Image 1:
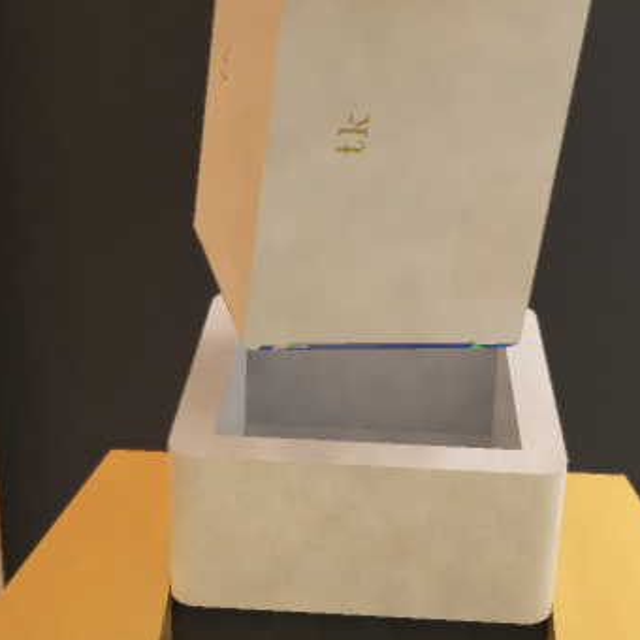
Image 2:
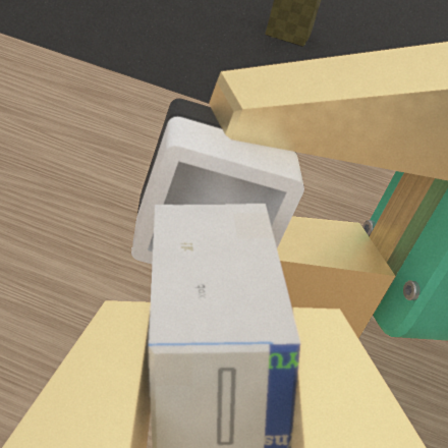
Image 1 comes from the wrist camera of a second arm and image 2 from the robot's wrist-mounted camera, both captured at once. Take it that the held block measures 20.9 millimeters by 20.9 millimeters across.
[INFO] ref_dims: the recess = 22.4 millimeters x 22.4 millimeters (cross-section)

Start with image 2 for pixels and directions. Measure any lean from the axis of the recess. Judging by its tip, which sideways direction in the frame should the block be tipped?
Right
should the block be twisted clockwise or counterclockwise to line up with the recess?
clockwise
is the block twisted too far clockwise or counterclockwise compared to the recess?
counterclockwise
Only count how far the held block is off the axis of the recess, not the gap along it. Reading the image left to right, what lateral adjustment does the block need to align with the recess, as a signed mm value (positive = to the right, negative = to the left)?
+1.2 mm
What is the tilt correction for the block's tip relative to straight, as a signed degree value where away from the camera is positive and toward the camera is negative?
-5°
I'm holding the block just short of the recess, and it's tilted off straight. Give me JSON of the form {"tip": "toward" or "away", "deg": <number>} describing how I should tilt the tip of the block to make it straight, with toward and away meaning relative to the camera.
{"tip": "toward", "deg": 5}
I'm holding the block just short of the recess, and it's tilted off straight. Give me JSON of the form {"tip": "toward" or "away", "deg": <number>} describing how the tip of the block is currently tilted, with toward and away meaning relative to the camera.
{"tip": "away", "deg": 5}
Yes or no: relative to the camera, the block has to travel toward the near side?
Yes
